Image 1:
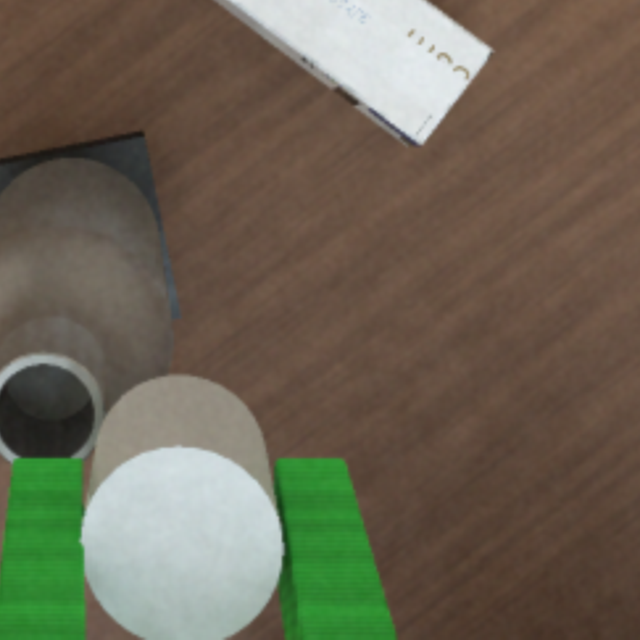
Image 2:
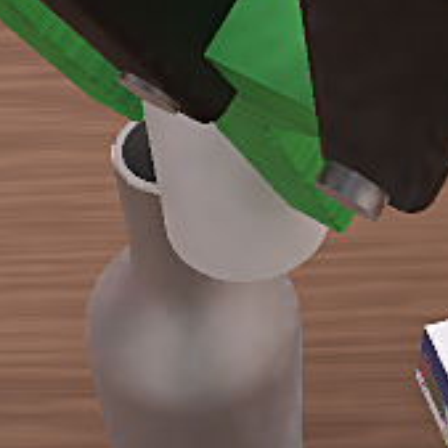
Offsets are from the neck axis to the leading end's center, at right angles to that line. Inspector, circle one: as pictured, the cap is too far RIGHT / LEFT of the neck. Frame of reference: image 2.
Right
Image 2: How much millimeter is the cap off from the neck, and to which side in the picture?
7.9 mm to the right
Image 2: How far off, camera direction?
12.4 mm too close to the camera.
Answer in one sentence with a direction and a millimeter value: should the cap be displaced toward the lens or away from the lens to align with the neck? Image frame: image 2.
It should be displaced 12.4 mm away from the lens.
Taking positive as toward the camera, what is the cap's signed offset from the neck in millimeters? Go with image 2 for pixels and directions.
+12.4 mm
